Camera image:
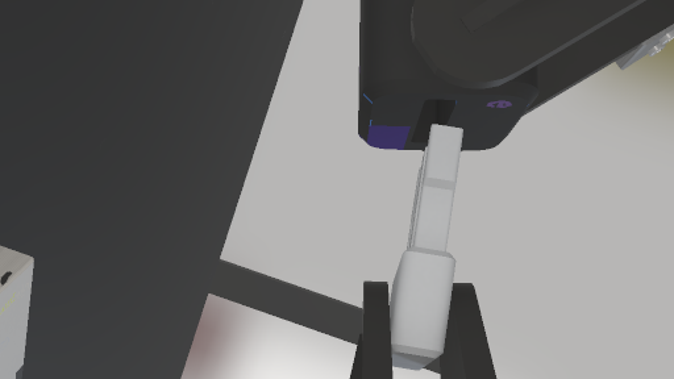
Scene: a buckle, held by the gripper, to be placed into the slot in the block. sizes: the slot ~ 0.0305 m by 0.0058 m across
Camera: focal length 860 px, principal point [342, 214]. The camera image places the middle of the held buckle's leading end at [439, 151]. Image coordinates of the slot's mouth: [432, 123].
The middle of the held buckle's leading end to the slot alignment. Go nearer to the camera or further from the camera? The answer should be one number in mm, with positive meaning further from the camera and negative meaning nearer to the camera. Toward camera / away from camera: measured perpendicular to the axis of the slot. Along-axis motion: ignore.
17
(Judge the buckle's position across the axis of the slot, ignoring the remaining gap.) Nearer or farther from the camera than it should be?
nearer
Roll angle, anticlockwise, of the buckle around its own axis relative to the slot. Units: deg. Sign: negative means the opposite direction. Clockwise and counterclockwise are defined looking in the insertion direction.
1
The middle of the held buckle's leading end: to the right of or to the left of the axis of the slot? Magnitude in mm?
Right, 1 mm
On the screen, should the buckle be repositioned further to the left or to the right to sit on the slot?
It should be repositioned further to the left.
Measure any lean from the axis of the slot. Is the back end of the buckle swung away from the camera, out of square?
No
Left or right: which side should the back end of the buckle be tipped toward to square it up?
Right
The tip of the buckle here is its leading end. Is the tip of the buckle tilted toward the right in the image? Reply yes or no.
yes
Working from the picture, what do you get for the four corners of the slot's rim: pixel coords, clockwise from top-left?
[425, 99], [458, 99], [438, 142], [410, 142]
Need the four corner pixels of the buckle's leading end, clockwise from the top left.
[431, 123], [463, 128], [445, 175], [418, 171]
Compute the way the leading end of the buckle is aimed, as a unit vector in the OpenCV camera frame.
[0.17, -0.96, 0.23]
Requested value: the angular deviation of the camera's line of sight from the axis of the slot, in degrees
74°
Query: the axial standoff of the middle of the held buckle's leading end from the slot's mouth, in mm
10 mm
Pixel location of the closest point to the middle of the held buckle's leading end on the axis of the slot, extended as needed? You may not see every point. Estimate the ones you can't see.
[432, 173]
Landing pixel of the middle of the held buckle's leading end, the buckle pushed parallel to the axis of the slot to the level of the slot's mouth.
[439, 96]
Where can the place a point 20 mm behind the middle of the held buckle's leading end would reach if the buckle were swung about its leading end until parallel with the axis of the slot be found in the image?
[439, 266]
